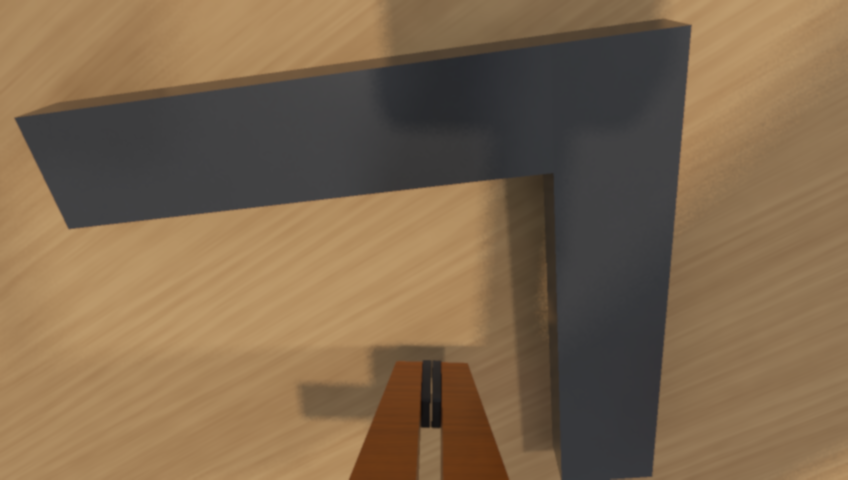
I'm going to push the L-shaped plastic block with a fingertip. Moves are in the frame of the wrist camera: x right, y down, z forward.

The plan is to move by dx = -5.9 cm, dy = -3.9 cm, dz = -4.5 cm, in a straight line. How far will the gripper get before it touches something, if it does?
All the way

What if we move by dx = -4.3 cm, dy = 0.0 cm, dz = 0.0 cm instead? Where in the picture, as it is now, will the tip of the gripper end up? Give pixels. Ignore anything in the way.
(260, 373)

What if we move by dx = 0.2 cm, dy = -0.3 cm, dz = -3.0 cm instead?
(445, 397)
